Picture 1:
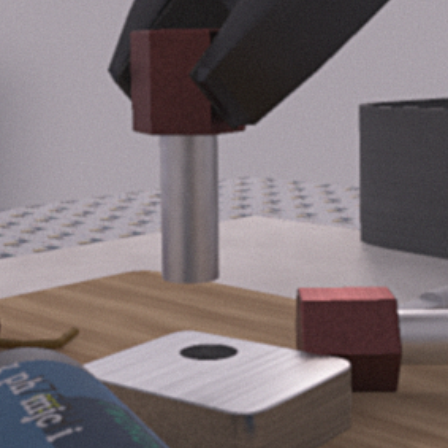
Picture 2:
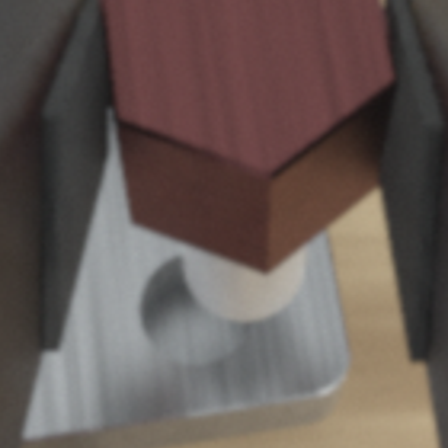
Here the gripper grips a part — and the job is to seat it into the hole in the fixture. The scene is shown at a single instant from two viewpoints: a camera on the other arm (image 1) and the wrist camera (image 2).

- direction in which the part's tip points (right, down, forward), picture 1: [0.02, 0.99, 0.11]

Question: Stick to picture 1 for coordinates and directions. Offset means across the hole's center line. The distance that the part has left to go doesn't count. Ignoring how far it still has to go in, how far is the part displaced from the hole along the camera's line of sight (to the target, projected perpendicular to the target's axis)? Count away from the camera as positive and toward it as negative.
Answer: +3.9 mm

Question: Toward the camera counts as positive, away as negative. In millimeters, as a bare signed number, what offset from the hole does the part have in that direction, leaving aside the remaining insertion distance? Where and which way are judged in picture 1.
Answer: -3.9
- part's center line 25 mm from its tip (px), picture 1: [189, 167]
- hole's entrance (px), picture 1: [208, 351]
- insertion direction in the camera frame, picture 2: [-0.04, 0.53, 0.85]
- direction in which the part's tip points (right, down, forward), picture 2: [-0.03, 0.53, 0.85]
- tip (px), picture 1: [190, 277]
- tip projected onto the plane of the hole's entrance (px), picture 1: [192, 347]

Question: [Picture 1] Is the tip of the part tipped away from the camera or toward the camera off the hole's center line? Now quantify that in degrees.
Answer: 1 degree away
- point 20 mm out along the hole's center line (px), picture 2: [194, 249]
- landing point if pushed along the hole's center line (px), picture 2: [242, 307]
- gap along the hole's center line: 16.3 mm
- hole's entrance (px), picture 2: [196, 307]
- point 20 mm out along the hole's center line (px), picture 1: [206, 264]
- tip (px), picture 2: [244, 261]
